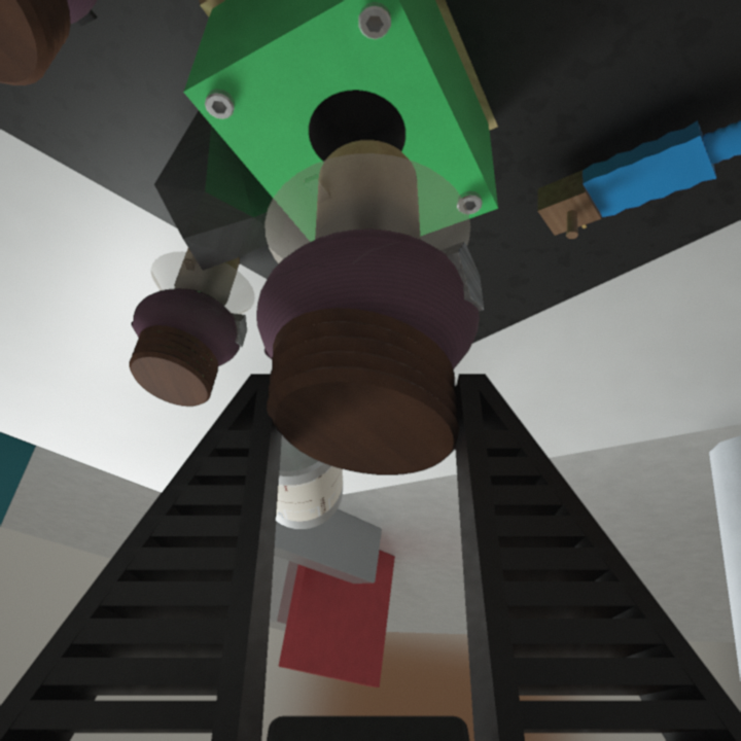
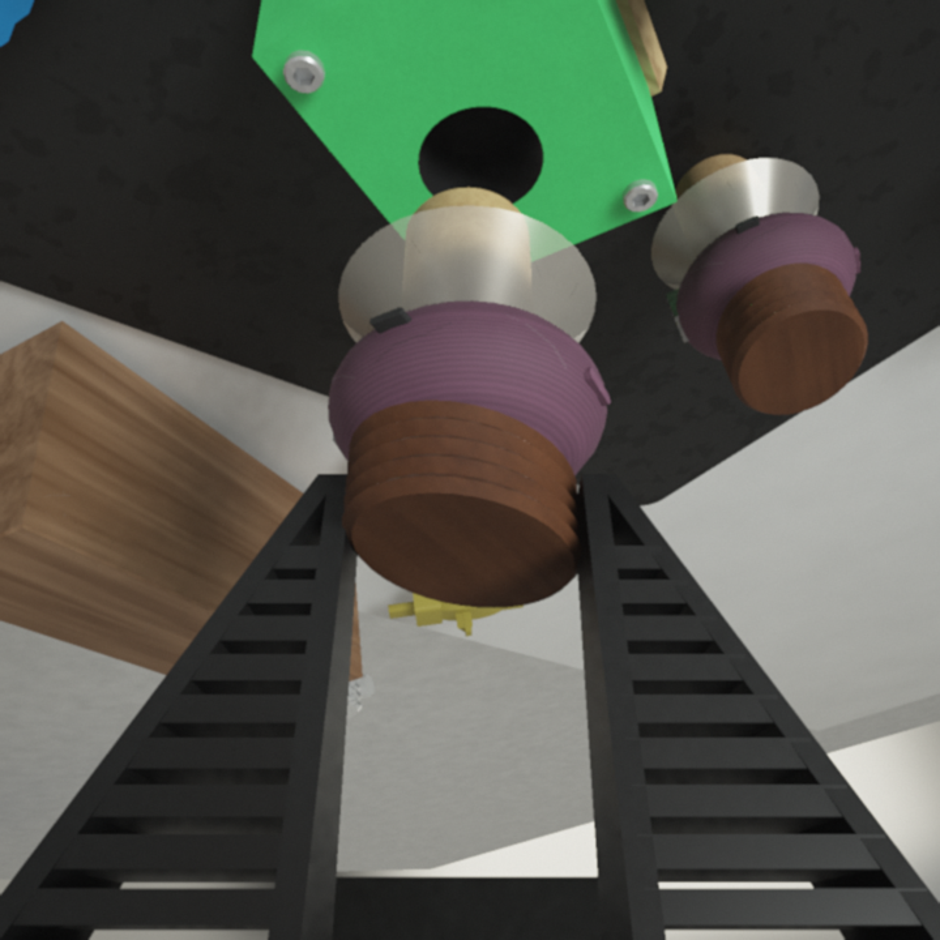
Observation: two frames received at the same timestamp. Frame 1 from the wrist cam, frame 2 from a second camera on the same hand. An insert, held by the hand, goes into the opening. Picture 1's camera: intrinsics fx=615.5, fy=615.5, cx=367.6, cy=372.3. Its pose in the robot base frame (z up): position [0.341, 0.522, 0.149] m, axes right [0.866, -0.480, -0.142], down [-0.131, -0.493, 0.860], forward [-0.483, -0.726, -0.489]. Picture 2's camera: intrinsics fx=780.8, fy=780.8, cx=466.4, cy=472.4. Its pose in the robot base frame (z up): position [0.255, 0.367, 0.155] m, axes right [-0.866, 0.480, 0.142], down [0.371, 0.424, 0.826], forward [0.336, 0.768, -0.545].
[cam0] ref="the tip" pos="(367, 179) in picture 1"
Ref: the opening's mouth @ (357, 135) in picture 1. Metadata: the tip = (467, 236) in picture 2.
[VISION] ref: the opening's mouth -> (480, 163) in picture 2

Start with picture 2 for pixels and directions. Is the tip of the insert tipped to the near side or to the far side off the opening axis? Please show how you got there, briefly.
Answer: If it were straight, the insert would be seen about 43° from end-on
It's seen about 42° from end-on
Its tail end leans 43 - 42 = 1° to the near side, so its tip points to the far side
Answer: far side
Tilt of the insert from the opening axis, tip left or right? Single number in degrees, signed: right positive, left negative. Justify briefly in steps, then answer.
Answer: Tip at (467, 236)
50 mm back along its center line: (467, 499)
If it were straight, that would be at (481, 503)
The difference has a component of 13.7 px left
At about 7.55 px/mm, that's 13.7 / 7.55 = 1.8 mm
Its tail end leans asin(1.8 / 50) = 2° that way, so its tip points right
Answer: 2
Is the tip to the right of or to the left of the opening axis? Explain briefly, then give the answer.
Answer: Tip at (467, 236), opening at (480, 163)
Gap along the axis ≈ 16.3 mm
Pushed straight in, it lands at (463, 170)
Its miss has a component of 17.5 px left
Scale that way ≈ 5.72 px/mm
Offset = 17.5 / 5.72 = 3.1 mm
Answer: left
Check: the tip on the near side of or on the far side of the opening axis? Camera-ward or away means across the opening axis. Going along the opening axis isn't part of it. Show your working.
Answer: Picture 2: tip at (467, 236), opening at (480, 163)
Picture 1: tip at (367, 179), opening at (357, 135)
Let g be the gap along the axis, d the offset away from picture 2's camera, and s the offset to the right in picture 2
s ≈ -3.1 mm
In picture 2 it looks 11.0 mm out along the axis: 0.62 g + 0.78 d + 0.01 s = 11.0
In picture 1 it looks 8.3 mm out along the axis: 0.59 g - 0.8 d + 0.11 s = 8.3
Solving: g = 16.3 mm, d = 1.2 mm
Answer: far side
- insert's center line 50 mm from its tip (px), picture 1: (367, 388)
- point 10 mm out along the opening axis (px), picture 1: (354, 164)
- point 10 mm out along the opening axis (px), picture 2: (483, 202)
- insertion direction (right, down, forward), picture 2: [-0.04, -0.86, 0.50]
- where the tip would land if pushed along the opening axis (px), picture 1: (370, 130)
